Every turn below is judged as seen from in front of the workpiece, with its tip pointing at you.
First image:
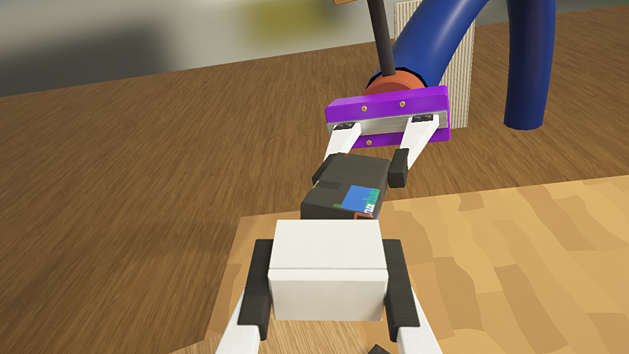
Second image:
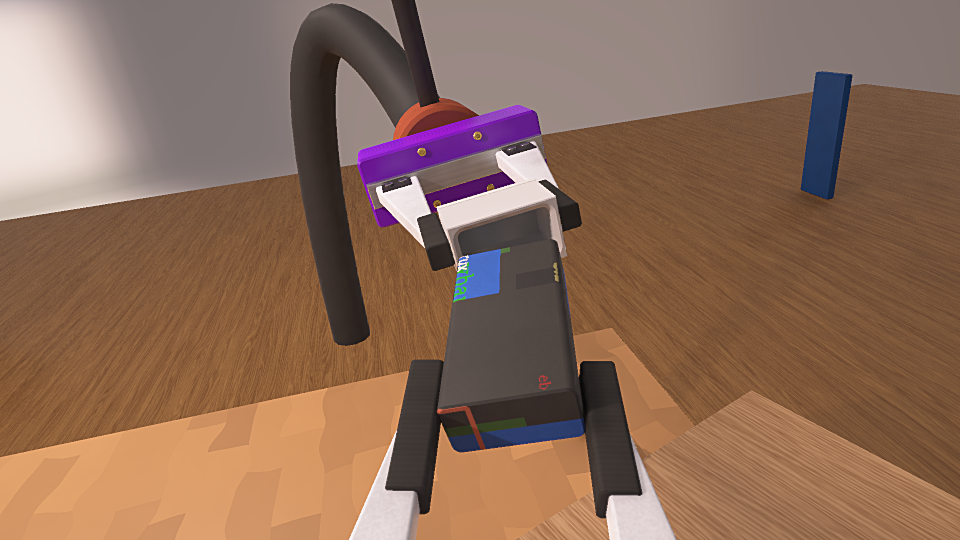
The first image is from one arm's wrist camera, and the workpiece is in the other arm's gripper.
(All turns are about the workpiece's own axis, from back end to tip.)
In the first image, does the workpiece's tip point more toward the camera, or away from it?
Toward
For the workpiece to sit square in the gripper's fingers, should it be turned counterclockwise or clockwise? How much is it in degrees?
Counterclockwise, 13°
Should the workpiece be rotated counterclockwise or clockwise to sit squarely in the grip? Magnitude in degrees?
Counterclockwise, 13°
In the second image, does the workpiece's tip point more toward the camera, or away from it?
Away
